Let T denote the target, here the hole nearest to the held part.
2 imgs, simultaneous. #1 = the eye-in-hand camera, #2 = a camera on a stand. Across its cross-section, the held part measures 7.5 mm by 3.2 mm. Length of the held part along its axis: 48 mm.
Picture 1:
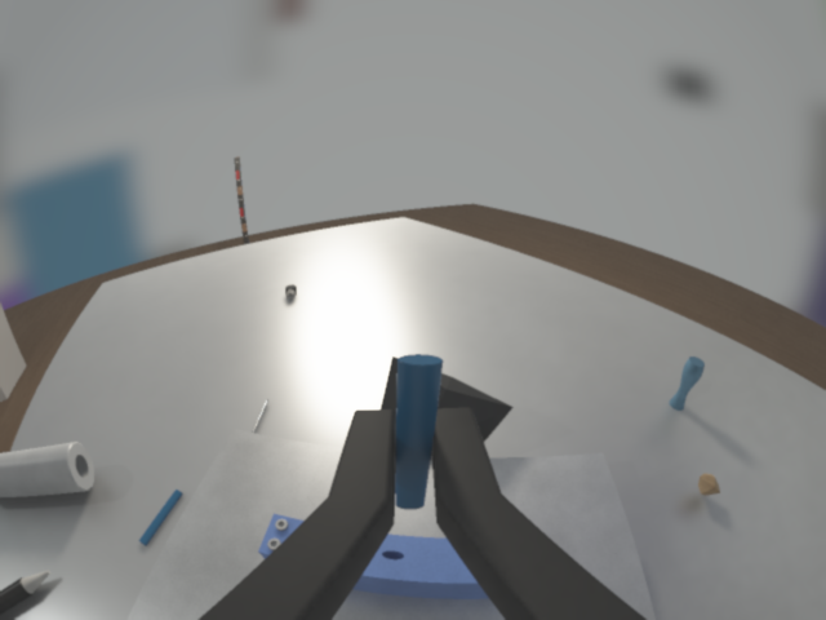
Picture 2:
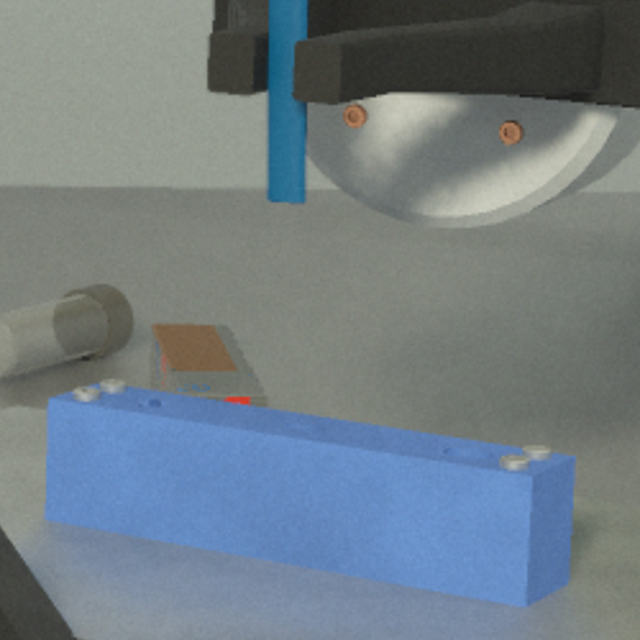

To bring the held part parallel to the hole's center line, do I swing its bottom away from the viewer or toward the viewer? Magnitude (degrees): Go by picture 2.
2° away
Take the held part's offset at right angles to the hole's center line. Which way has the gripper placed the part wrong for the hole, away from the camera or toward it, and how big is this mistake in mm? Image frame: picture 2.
Away from the camera, 4 mm.
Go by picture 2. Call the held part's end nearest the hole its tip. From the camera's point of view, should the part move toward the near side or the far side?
Toward the near side.
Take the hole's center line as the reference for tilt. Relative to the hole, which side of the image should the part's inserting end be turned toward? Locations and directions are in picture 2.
Left
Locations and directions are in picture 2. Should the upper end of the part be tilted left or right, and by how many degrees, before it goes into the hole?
Right, 2 degrees
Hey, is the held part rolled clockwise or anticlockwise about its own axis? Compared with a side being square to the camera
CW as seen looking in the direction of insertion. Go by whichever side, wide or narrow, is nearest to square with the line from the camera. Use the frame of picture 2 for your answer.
clockwise
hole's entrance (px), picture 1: x=392, y=555
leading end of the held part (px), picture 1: x=409, y=504
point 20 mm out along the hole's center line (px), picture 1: x=390, y=532
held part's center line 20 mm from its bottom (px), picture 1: x=413, y=461
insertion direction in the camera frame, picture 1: [0.00, 0.90, 0.44]
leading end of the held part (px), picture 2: x=286, y=201
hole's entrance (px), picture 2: x=306, y=427
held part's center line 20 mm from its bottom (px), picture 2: x=287, y=90
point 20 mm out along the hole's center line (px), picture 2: x=310, y=318
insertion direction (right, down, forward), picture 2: [-0.04, 0.99, 0.15]
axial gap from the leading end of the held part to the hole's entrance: 41 mm
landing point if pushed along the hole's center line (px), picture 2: x=277, y=421
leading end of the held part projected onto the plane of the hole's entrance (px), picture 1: x=410, y=558
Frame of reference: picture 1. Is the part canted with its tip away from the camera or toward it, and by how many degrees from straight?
Tip away from the camera, 2°
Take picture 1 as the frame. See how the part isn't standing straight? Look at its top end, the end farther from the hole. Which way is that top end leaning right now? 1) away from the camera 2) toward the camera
2
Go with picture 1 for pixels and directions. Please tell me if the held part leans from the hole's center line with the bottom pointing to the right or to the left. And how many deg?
2° left
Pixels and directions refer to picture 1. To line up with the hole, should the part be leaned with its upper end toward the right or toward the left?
Its upper end should be leaned toward the left.
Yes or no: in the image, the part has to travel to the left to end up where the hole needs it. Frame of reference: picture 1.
Yes
